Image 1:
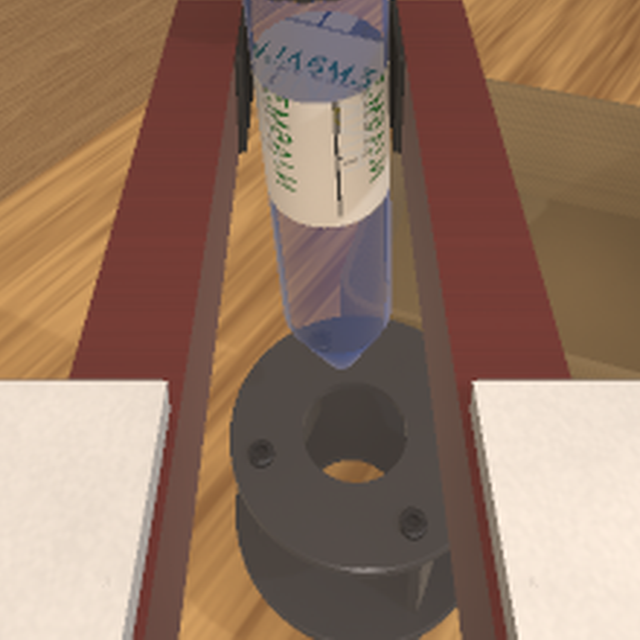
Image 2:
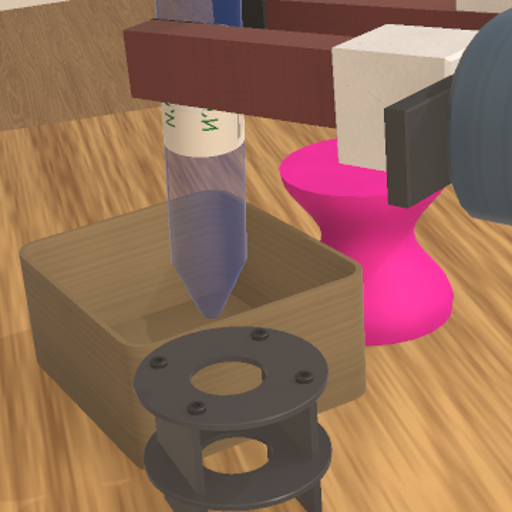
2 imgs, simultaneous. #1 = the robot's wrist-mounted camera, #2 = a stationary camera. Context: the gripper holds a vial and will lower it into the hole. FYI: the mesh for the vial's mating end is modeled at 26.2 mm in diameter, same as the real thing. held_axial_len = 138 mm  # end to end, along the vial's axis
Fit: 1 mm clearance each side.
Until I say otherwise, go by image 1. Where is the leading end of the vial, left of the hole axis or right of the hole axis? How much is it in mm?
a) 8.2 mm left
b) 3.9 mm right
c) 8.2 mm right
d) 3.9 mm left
d

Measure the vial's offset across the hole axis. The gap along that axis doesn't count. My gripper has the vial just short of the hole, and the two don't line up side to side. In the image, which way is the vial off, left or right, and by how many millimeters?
Left, 3.9 mm

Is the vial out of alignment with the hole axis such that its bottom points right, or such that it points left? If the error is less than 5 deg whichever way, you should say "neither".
neither

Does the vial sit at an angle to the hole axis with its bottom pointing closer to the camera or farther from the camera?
farther

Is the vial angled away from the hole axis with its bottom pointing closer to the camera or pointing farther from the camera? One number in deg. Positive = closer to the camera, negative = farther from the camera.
-6.6

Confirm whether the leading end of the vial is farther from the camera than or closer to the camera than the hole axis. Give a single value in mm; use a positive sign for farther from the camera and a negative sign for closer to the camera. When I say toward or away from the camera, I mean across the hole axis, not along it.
1.8
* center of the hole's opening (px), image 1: (354, 429)
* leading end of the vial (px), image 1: (341, 357)
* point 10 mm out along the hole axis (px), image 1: (355, 405)
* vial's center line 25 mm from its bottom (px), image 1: (337, 298)
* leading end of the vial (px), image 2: (211, 313)
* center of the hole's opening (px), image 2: (228, 375)
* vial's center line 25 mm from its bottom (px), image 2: (208, 253)
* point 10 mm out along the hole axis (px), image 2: (225, 351)
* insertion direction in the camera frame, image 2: [0.12, 0.89, 0.44]
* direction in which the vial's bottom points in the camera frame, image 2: [0.09, 0.83, 0.54]
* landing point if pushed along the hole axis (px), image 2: (216, 377)
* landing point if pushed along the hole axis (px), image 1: (340, 422)

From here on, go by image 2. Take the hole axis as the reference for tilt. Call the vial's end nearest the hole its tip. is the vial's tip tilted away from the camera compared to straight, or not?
yes

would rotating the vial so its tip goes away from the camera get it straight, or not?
no
